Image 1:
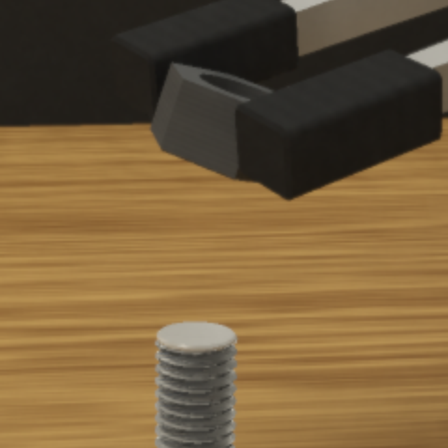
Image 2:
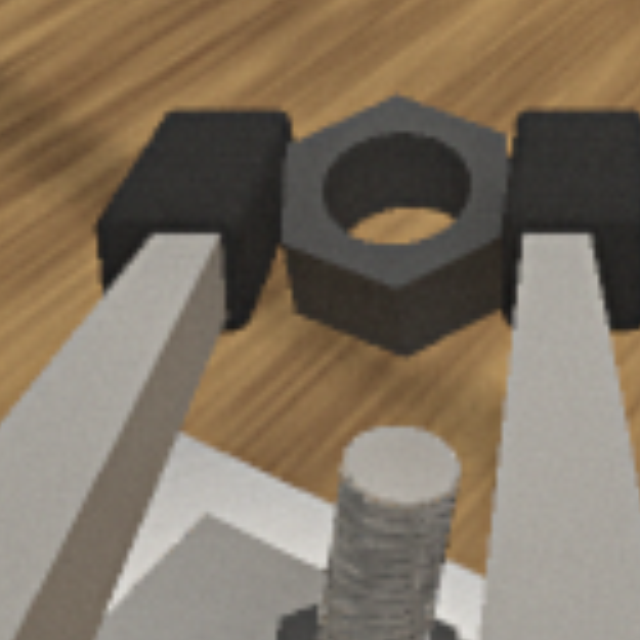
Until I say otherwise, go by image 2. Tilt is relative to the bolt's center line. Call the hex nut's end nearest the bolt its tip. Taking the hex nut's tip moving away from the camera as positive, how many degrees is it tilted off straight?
15°

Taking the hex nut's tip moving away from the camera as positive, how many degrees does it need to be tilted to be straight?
-15°

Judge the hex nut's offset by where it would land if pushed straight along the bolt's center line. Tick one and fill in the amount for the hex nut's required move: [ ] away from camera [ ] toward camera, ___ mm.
Away from camera, 1 mm

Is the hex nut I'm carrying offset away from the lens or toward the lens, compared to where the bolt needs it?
It's offset toward the lens.

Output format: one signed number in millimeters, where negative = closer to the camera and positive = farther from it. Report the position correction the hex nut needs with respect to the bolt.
1

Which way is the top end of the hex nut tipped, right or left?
It's tipped left.

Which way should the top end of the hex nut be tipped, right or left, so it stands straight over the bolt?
It should be tipped right.

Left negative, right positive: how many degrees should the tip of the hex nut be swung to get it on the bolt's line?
-10°

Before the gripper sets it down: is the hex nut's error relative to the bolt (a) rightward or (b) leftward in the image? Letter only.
b

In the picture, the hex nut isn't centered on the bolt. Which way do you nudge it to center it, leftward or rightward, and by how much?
Rightward, 2 mm
